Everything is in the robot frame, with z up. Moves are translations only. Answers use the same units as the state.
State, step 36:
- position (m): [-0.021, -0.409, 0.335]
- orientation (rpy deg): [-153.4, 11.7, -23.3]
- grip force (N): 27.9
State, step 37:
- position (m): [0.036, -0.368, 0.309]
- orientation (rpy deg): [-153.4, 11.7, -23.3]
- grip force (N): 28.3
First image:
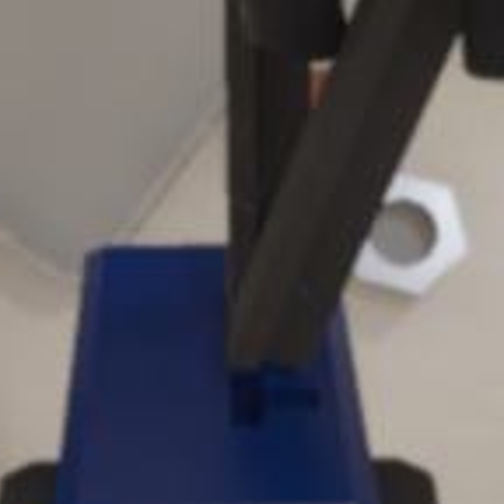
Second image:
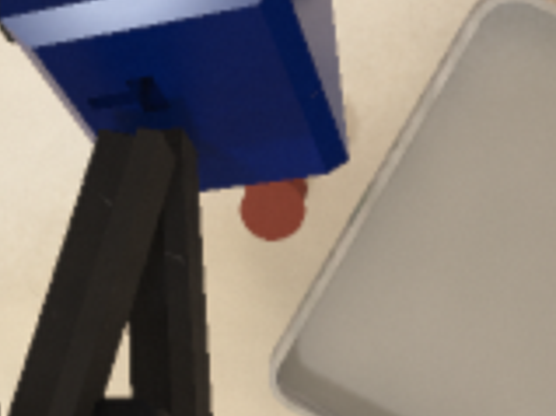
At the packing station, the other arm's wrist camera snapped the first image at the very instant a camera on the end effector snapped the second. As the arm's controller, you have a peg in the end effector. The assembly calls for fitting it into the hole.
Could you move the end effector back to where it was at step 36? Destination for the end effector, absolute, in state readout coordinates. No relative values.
[-0.021, -0.409, 0.335]
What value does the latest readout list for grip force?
28.3 N
